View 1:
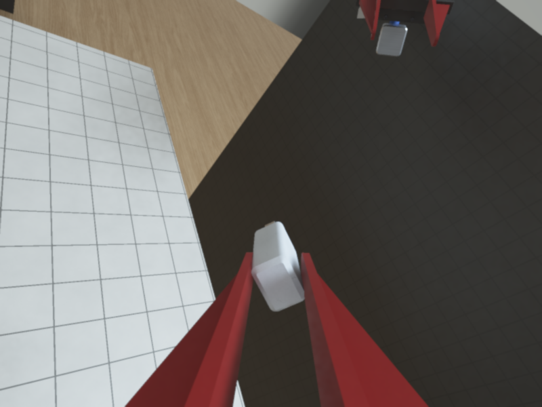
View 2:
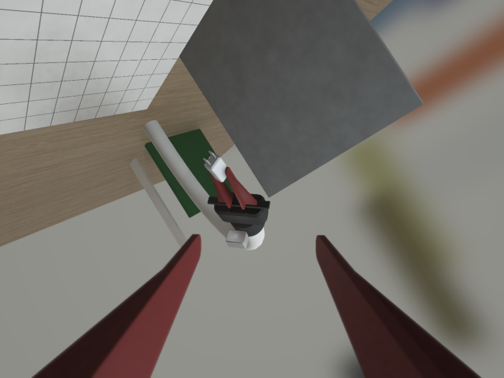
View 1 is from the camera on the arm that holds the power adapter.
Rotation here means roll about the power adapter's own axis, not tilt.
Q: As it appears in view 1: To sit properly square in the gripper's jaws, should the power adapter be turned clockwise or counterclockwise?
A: Clockwise

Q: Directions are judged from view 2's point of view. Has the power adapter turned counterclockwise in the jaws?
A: No

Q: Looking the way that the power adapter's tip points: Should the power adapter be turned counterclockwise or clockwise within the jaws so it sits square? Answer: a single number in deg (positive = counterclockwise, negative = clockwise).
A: -25

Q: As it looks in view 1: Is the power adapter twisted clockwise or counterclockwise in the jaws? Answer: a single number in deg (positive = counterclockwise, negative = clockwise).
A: +25

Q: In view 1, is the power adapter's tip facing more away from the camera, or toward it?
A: Away
